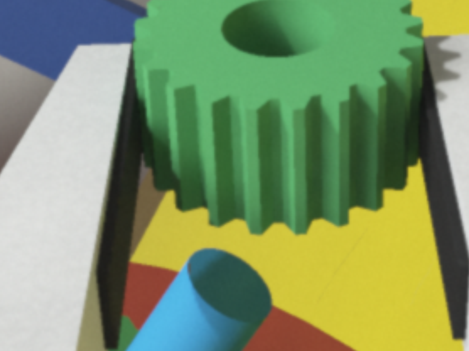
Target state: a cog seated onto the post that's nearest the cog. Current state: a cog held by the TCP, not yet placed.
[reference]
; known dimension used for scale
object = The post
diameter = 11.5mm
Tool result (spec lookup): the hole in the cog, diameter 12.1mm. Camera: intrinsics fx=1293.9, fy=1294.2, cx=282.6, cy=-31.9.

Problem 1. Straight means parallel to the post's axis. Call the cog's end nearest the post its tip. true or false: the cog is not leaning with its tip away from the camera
false
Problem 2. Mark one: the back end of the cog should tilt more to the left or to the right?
right
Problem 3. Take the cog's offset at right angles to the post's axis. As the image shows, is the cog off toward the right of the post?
No
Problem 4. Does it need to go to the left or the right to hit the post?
right
